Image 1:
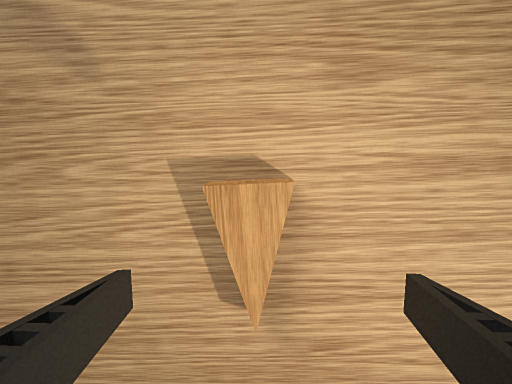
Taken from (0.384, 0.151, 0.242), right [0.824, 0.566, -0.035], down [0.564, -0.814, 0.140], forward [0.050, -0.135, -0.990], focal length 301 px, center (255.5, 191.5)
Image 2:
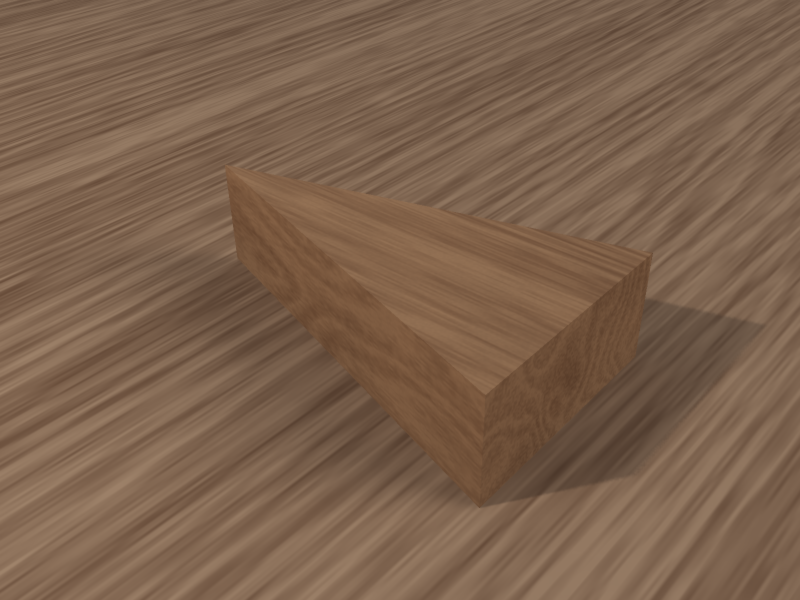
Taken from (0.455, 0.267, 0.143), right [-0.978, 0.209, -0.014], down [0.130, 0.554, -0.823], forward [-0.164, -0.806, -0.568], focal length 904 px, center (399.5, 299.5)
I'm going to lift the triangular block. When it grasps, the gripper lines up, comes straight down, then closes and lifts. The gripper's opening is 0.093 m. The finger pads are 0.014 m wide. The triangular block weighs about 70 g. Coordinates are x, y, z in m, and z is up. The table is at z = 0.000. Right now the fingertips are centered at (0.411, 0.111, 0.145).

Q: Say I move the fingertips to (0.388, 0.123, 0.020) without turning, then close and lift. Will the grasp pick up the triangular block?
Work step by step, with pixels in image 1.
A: Open fingertips: (187, 182) and (312, 183)
Their height above the table: 0.020 m
Way in: clear.
The fingers overlap it by 0.011 m from their tips.
Width at the pads: 0.065 m
Once gripped, the pads press on it head-on.
Weight: about 70 g
Center of mass: (251, 230), 0.036 m horizontally from the middle of where it's gripped
The pads can hold that.
Answer: Yes.
